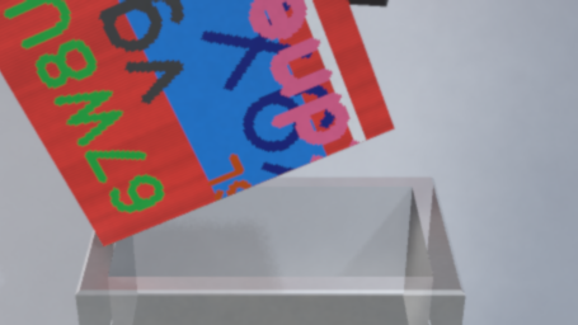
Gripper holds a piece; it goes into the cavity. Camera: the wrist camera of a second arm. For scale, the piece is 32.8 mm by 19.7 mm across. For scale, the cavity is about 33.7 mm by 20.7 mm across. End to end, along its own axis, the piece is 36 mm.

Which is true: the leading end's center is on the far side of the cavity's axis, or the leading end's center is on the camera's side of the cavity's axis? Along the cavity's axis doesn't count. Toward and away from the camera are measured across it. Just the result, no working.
far side
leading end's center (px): [239, 146]
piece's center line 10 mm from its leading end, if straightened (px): [238, 59]
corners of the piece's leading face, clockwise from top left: [108, 161], [364, 55], [395, 129], [104, 247]
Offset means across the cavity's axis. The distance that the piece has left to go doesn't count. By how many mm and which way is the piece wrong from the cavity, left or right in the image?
3.3 mm left
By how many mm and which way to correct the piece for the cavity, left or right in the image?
3.3 mm right
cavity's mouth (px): [270, 228]
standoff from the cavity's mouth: 7.7 mm
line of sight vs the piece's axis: 64°
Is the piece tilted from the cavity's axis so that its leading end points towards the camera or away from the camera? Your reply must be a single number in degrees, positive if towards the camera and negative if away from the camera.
-3
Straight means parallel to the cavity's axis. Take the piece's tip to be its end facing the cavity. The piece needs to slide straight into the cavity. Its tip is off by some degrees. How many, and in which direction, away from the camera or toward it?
3 degrees, away from the camera.
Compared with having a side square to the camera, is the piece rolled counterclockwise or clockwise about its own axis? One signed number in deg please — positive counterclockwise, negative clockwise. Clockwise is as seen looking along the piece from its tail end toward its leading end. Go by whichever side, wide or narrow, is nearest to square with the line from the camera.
-7
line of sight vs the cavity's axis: 61°
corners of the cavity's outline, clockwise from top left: [128, 186], [412, 186], [433, 276], [107, 276]
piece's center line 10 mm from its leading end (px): [203, 68]
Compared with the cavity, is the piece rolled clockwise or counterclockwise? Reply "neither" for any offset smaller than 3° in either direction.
counterclockwise
